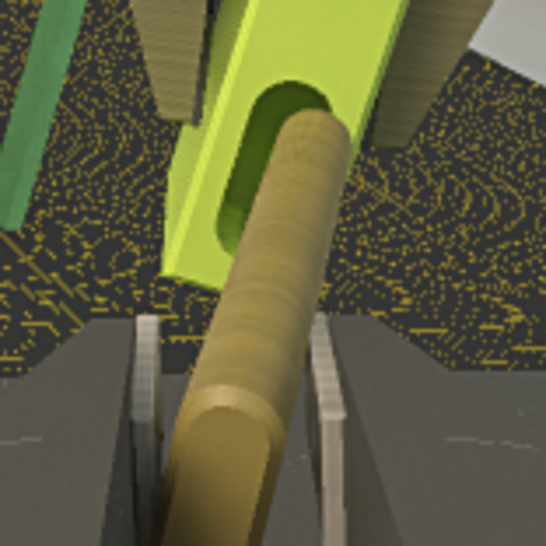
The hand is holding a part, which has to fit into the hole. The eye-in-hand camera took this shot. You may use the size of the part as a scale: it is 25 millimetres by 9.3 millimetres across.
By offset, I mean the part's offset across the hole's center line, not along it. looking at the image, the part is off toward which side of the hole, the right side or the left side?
the right side

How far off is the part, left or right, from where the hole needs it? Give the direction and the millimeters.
3.2 mm right

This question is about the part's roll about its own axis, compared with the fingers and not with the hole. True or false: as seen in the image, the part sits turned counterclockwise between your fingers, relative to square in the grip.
False

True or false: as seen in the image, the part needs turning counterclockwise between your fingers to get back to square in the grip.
True

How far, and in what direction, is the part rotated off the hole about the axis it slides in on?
5 degrees counterclockwise

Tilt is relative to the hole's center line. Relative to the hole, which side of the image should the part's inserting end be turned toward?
Left

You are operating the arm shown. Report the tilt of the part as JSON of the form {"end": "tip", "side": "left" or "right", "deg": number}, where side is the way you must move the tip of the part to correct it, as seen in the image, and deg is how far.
{"end": "tip", "side": "left", "deg": 9}
